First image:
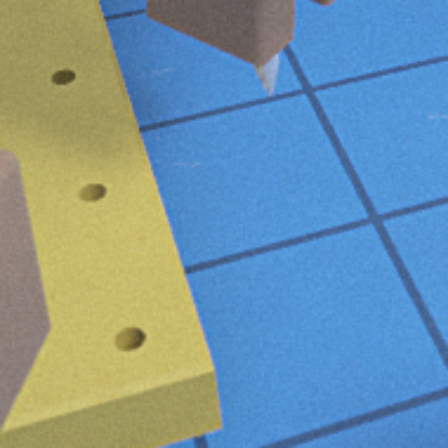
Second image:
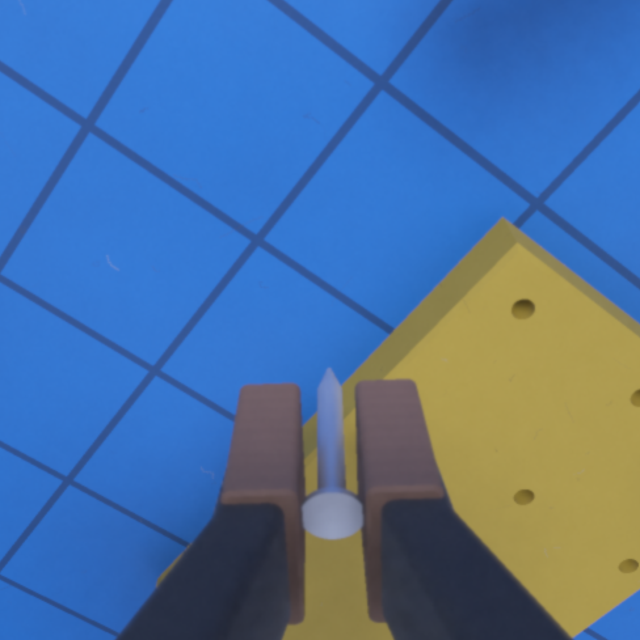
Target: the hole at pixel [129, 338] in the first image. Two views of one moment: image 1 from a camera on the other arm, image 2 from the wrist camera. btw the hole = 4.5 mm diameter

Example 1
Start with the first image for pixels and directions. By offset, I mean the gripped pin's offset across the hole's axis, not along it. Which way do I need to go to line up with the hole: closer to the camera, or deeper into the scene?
Closer to the camera.
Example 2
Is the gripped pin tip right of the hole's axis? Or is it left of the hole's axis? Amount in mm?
right, 24.9 mm
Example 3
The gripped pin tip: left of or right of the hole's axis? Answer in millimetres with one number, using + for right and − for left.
+24.9
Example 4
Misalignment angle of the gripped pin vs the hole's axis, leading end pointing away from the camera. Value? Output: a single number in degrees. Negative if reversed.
-3
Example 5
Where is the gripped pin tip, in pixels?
(270, 95)
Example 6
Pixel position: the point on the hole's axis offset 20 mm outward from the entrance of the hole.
(111, 237)
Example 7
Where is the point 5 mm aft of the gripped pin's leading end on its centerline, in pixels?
(266, 69)
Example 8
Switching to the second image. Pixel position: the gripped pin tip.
(329, 369)
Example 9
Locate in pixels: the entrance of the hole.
(523, 309)
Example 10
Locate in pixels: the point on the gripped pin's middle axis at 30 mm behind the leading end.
(332, 496)
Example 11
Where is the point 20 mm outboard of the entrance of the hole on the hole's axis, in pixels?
(551, 365)
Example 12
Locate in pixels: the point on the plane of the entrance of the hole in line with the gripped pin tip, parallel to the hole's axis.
(327, 315)
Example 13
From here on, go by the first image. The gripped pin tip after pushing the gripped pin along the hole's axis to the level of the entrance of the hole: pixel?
(277, 186)
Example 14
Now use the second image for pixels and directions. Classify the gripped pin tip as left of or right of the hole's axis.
left
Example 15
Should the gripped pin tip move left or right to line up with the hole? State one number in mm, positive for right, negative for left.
+36.0
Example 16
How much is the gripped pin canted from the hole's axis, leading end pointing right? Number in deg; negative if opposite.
+1
